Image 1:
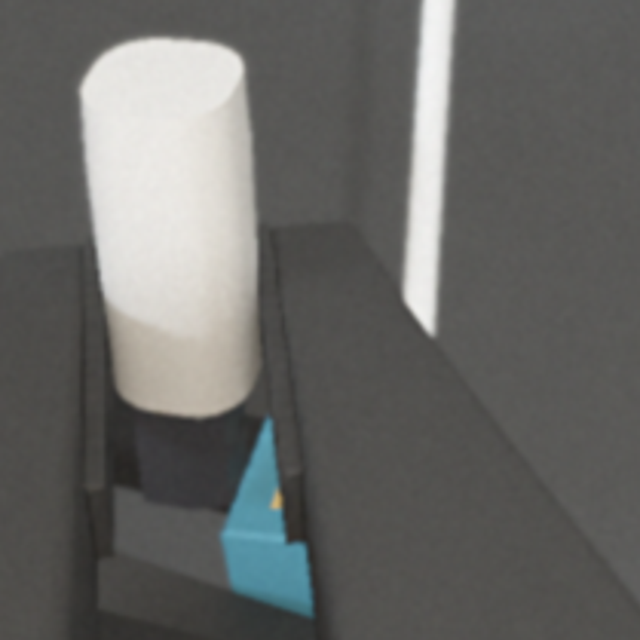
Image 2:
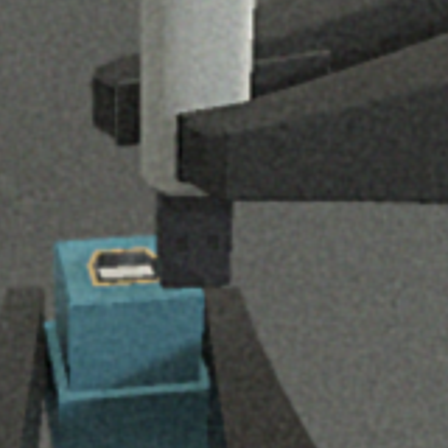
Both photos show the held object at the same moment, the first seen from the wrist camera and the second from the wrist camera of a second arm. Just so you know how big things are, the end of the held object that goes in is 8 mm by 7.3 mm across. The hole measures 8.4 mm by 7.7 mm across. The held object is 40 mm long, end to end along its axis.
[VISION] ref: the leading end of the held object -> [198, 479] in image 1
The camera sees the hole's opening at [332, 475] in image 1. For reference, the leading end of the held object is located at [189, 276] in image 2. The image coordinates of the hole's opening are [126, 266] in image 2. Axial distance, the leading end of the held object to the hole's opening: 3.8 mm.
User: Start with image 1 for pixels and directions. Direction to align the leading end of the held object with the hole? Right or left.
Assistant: Right
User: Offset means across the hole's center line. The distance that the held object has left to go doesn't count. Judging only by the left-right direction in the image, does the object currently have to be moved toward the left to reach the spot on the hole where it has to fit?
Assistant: No
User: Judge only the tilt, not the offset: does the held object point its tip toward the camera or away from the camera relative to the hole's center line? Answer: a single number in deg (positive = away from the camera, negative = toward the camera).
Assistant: 1.9
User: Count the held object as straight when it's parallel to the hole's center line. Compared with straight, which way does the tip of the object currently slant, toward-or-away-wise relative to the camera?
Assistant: Away from the camera
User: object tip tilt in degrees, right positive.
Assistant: -5.0
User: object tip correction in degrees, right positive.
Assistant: 5.0
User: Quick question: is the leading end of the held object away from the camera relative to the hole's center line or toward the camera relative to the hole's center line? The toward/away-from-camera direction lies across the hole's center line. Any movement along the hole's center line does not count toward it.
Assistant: Toward
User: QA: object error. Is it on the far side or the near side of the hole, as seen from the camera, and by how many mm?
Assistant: Near side, 2 mm
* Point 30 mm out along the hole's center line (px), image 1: [291, 189]
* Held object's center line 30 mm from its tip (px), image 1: [172, 189]
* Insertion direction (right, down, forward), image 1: [0.20, 0.77, 0.61]
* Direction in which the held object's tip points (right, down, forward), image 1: [0.11, 0.76, 0.64]
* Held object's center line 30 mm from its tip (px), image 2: [196, 18]
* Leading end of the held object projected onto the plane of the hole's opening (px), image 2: [188, 303]
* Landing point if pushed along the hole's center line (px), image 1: [205, 510]
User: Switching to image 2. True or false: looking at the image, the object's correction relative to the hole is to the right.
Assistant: False
